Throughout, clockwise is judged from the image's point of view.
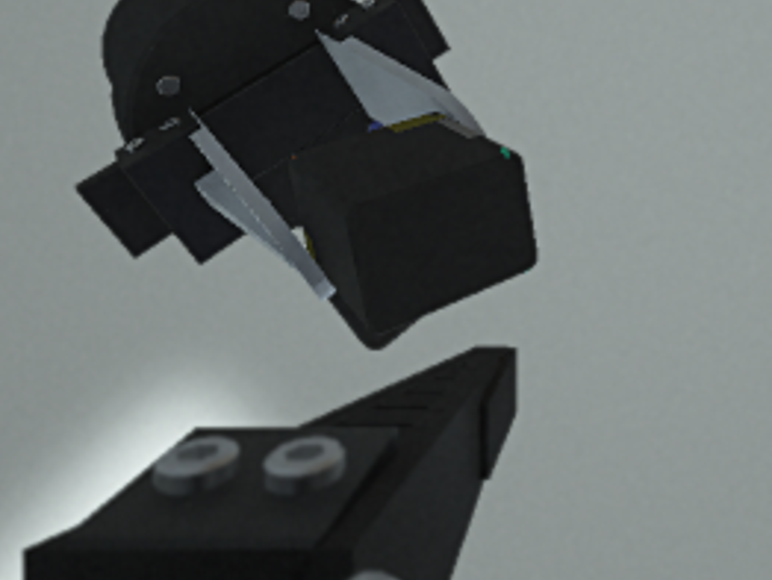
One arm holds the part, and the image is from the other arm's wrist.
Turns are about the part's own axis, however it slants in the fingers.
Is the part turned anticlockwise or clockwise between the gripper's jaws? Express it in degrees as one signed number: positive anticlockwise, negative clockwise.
-20
